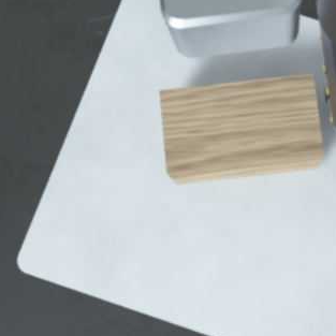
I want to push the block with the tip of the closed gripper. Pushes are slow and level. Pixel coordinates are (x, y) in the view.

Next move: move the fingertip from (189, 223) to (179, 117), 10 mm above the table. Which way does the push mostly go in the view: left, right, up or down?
up

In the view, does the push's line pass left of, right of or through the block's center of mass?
Left of it

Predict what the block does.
It slides, and turns clockwise by about 45° (seen from above).
